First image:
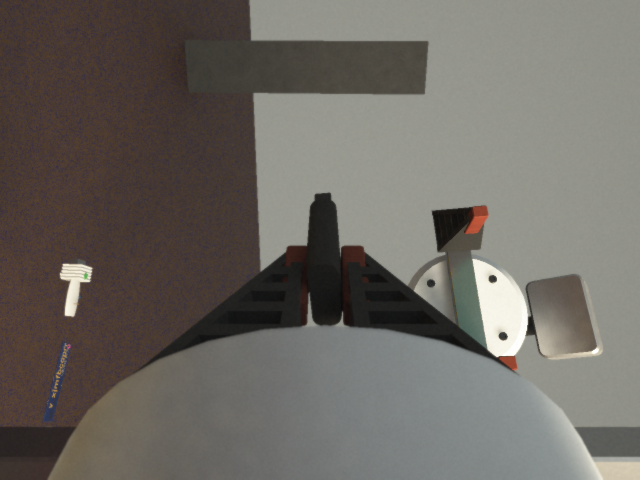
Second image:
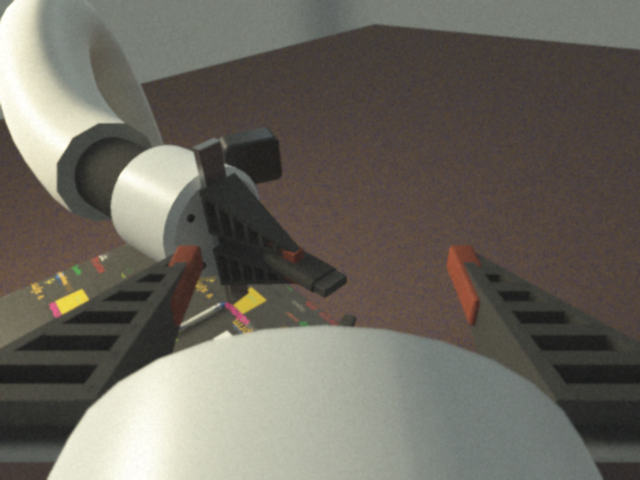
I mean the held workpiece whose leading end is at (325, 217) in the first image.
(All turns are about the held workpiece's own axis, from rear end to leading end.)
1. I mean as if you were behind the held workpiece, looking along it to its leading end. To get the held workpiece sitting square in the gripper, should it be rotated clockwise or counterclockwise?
clockwise
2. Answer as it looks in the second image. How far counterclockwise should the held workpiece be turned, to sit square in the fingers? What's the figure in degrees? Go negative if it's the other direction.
4.8
